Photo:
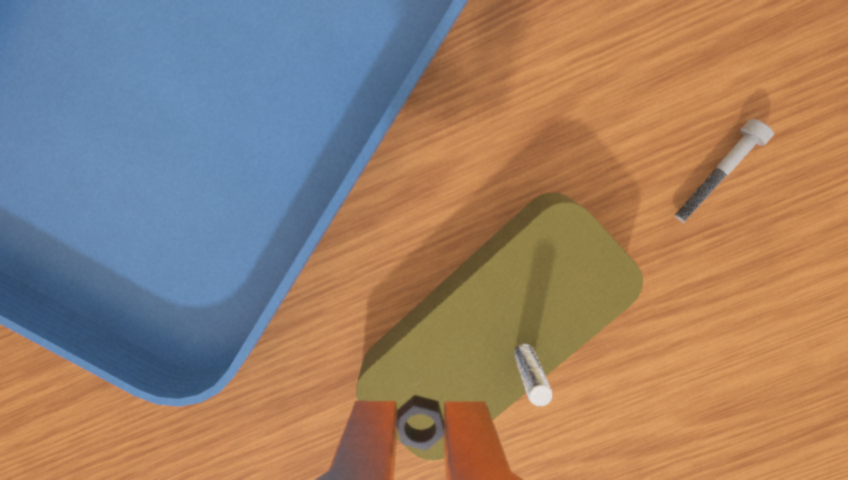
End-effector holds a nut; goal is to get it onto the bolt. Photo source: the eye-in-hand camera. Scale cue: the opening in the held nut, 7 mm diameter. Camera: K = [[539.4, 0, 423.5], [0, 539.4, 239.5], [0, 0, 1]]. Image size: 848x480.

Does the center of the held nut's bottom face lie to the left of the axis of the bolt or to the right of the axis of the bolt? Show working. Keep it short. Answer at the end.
Leading end at (420, 415), bolt at (540, 396)
Gap along the axis ≈ 10.7 mm
Pushed straight on, it lands at (421, 390)
Its miss has a component of 116.7 px left
Scale that way ≈ 4.1 px/mm
Offset = 116.7 / 4.1 = 28.5 mm
Answer: Left

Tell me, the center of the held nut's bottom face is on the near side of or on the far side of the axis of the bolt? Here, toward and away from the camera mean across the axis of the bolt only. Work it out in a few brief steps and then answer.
Leading end at (420, 415), bolt at (540, 396)
Gap along the axis ≈ 10.7 mm
Pushed straight on, it lands at (421, 390)
Its miss has a component of 25.3 px to the near side
Scale that way ≈ 3.67 px/mm
Offset = 25.3 / 3.67 = 6.9 mm
Answer: Near side

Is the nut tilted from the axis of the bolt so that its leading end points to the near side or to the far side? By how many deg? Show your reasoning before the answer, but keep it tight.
Leading end at (420, 415)
10 mm back along its center line: (419, 442)
If it were straight, that would be at (420, 442)
The difference has a component of 0.7 px to the near side
At about 4.26 px/mm, that's 0.7 / 4.26 = 0.2 mm
Its rear end leans asin(0.2 / 10) = 1° that way, so its leading end points to the far side
Answer: Far side, 1 degree
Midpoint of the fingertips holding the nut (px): (420, 421)
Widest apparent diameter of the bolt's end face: 24 px
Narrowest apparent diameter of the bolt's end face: 21 px
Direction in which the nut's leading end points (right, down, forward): [0.02, -0.24, 0.97]
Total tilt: 1 degree
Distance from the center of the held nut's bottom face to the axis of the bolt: 29.3 mm
